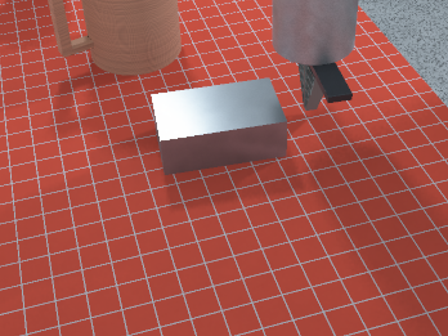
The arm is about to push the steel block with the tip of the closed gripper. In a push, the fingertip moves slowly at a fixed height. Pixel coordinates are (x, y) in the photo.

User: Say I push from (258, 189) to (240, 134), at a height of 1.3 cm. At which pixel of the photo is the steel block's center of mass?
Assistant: (218, 125)

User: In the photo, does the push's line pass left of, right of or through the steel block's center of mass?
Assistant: Right of it

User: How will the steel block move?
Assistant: It slides, and turns counterclockwise by about 20° (seen from above).
